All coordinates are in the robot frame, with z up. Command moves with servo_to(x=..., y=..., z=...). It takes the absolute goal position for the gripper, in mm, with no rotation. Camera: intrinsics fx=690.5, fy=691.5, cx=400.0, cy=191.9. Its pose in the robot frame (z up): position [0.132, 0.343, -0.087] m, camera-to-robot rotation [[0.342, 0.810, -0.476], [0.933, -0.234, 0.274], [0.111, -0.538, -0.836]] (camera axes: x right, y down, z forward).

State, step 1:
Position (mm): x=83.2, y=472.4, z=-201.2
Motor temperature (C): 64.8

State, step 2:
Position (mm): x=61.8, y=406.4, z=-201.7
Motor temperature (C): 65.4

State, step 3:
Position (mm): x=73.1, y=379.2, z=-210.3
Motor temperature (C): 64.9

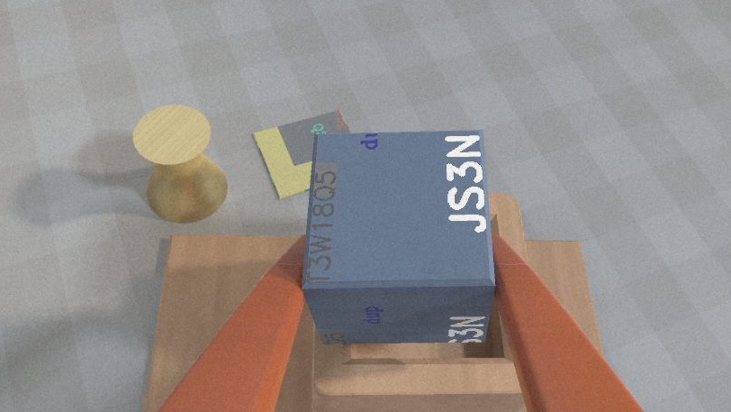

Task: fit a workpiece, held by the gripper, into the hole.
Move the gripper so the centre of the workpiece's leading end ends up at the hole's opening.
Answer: servo_to(x=74.0, y=385.2, z=-218.2)

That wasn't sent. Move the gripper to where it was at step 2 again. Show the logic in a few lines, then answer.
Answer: Now at x=73.1, y=379.2, z=-210.3
Move by x=-11.3, y=27.2, z=8.6
x: 73.1 - 11.3 = 61.8
y: 379.2 + 27.2 = 406.4
z: -210.3 + 8.6 = -201.7
=> servo_to(x=61.8, y=406.4, z=-201.7)
